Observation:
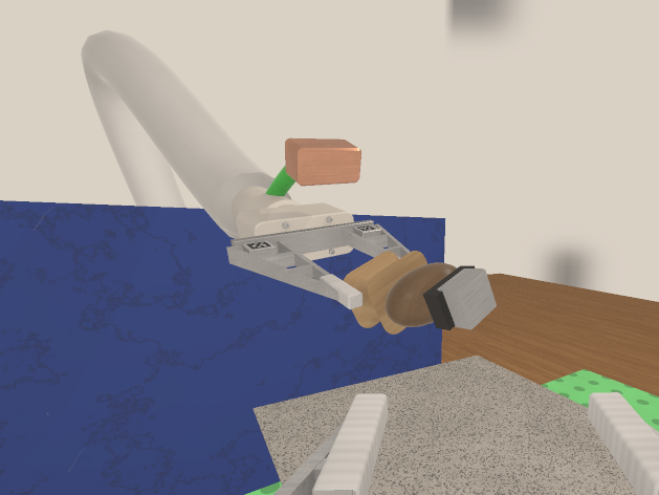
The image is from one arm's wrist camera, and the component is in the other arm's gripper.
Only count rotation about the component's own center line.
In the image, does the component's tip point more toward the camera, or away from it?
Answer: toward
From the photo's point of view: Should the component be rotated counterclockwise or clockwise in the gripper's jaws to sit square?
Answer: clockwise
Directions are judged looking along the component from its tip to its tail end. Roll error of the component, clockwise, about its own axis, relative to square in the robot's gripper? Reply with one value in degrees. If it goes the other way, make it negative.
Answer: -16
